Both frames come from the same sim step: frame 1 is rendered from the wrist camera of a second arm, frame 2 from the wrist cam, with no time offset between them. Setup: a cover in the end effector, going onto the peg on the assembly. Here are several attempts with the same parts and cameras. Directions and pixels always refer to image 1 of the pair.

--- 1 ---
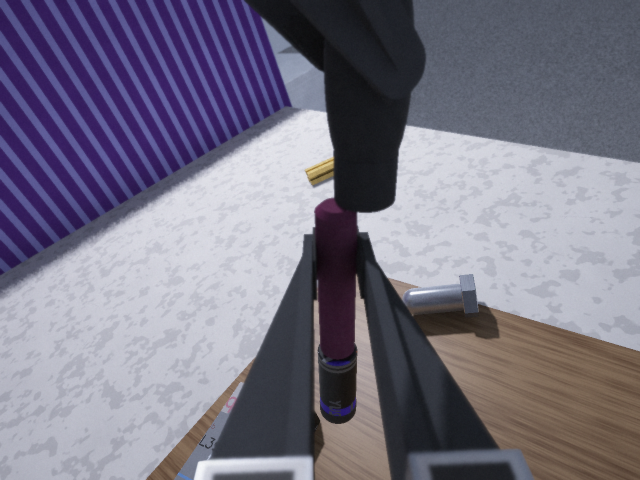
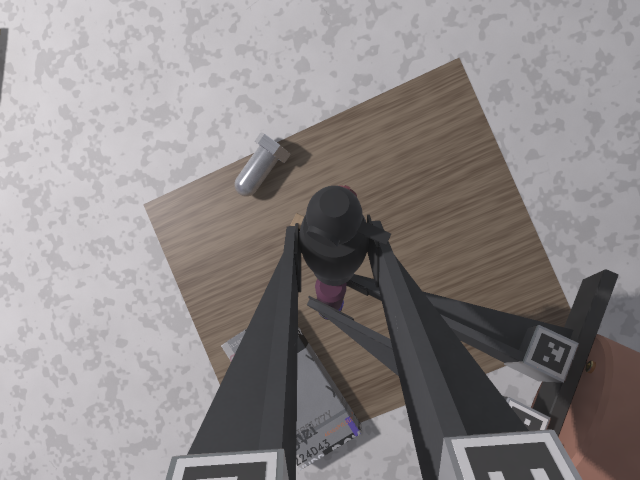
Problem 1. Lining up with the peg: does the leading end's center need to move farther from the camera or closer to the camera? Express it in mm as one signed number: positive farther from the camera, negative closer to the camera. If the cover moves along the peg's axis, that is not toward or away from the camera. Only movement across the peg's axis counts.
-3.9
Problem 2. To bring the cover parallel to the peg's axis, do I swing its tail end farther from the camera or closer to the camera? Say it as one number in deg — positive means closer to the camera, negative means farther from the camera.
1
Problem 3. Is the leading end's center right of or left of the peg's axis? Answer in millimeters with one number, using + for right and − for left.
8.9
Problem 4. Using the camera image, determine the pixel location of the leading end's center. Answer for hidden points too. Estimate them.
[364, 197]
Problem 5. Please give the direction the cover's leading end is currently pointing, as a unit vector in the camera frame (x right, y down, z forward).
[0.02, 0.82, 0.57]

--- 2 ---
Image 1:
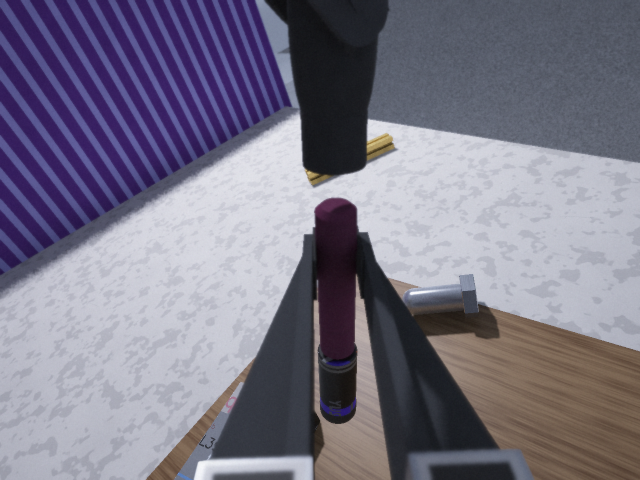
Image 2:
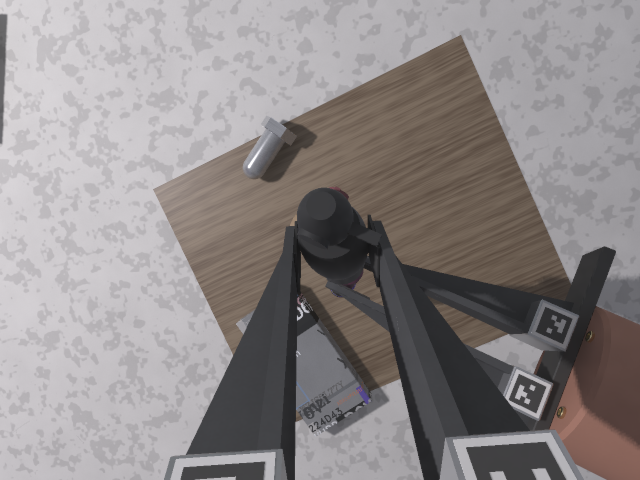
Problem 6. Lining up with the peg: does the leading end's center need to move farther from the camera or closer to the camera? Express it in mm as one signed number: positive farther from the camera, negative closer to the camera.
-4.1
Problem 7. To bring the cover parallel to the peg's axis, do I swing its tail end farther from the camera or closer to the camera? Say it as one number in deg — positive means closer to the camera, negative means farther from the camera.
7
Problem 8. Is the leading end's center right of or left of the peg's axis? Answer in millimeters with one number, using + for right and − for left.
-0.3
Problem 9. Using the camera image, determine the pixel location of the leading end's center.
[334, 164]
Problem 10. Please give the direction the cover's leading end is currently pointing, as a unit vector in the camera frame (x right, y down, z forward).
[0.02, 0.87, 0.48]

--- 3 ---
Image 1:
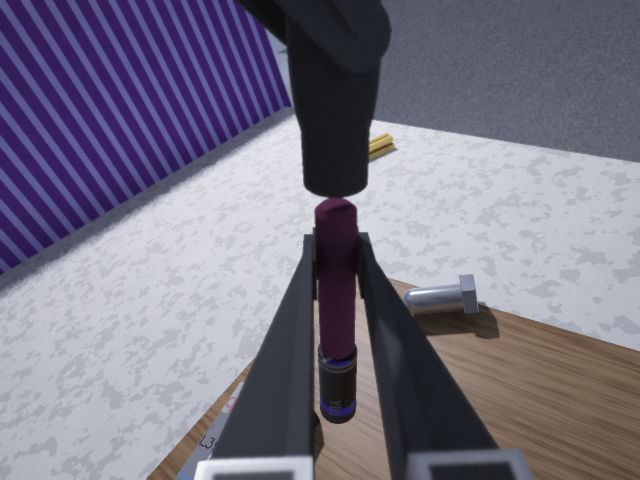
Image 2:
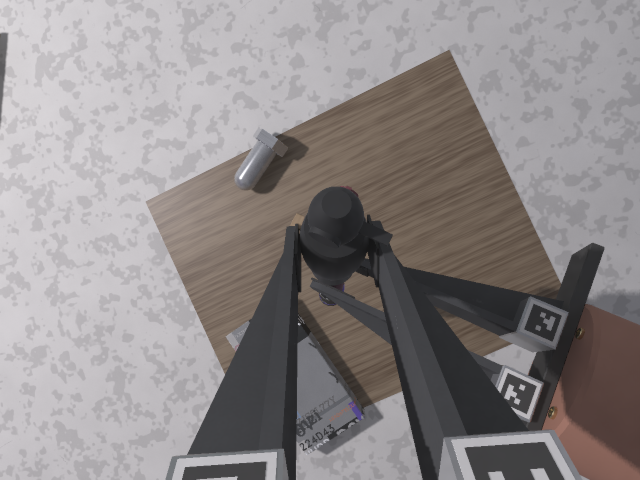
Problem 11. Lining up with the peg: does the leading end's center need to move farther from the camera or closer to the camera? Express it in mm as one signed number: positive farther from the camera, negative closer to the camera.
0.0
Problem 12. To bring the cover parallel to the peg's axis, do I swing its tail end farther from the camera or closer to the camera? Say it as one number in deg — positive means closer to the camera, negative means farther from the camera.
0
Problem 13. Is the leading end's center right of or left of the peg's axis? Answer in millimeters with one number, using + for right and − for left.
0.0
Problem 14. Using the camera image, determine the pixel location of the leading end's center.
[335, 182]
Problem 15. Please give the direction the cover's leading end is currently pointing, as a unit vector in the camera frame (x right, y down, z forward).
[0.02, 0.81, 0.58]

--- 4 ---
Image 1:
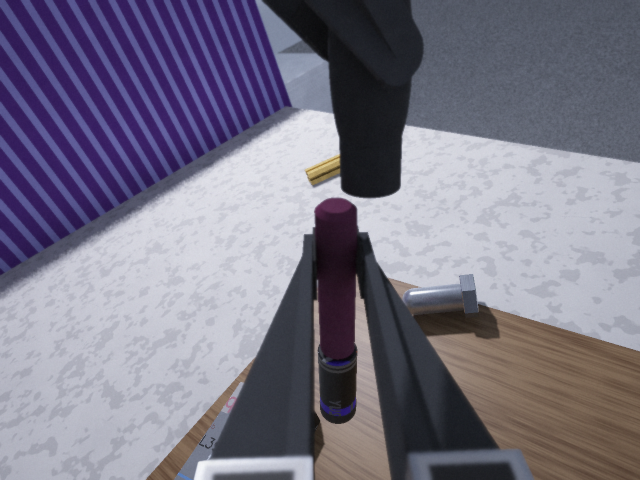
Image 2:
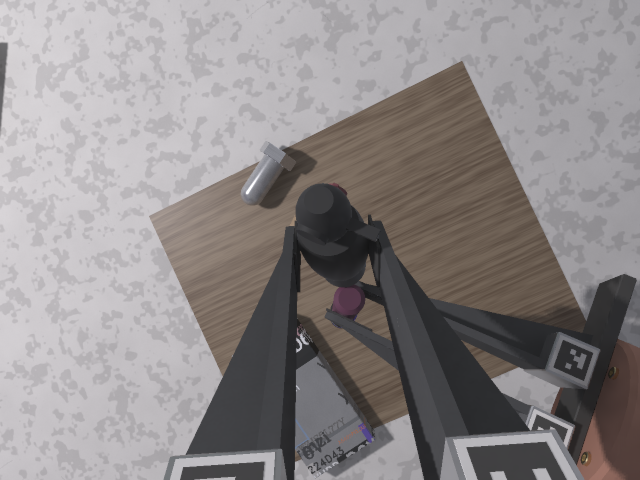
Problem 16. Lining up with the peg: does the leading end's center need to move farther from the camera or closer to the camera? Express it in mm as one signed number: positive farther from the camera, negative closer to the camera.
-9.6
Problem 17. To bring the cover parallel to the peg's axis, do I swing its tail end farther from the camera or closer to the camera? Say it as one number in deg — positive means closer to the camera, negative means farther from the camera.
6
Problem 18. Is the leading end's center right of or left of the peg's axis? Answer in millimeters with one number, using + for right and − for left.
10.9
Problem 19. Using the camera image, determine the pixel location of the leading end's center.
[370, 187]
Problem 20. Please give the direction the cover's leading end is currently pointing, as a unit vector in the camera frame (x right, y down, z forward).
[0.05, 0.87, 0.49]

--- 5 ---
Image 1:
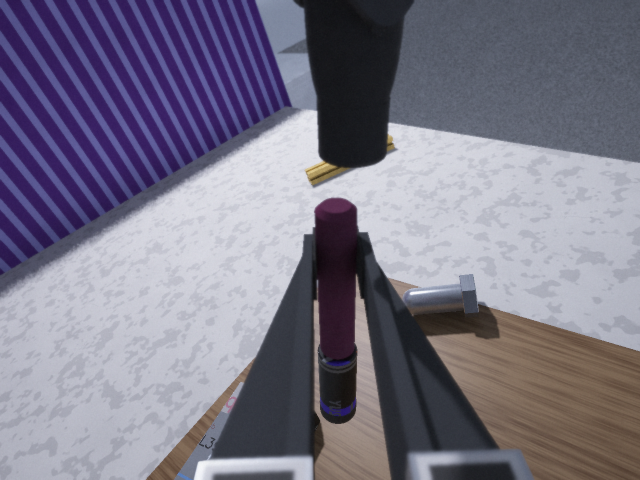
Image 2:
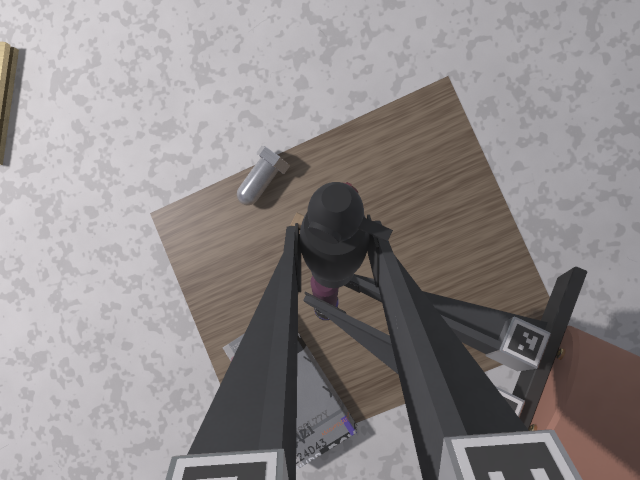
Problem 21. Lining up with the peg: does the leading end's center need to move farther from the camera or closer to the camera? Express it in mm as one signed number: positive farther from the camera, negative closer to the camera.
1.3
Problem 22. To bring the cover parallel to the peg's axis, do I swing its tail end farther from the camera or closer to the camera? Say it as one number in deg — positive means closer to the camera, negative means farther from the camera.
0
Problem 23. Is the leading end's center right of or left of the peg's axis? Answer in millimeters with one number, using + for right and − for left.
4.9
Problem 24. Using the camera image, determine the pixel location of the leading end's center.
[352, 153]
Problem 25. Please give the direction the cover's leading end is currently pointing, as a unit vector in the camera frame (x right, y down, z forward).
[0.02, 0.81, 0.58]

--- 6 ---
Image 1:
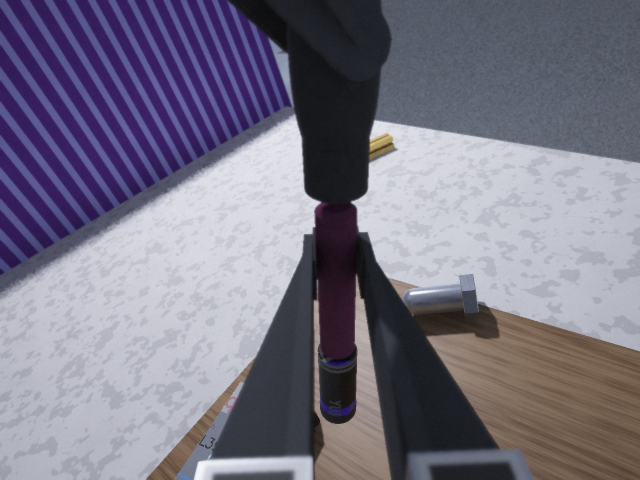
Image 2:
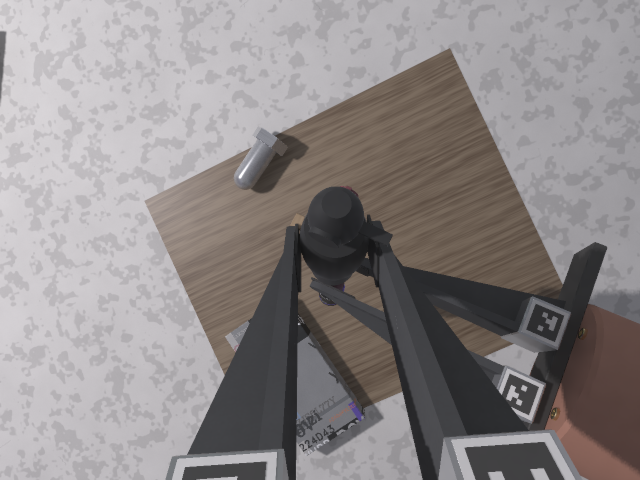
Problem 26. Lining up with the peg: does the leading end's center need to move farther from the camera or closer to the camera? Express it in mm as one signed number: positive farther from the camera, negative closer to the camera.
-0.1
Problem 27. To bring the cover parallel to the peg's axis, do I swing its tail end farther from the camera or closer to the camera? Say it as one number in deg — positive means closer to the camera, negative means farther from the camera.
0
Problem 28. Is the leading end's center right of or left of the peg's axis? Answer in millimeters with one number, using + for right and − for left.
0.1
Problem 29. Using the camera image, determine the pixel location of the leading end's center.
[336, 188]
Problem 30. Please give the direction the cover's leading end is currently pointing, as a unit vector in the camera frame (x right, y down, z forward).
[0.02, 0.81, 0.58]
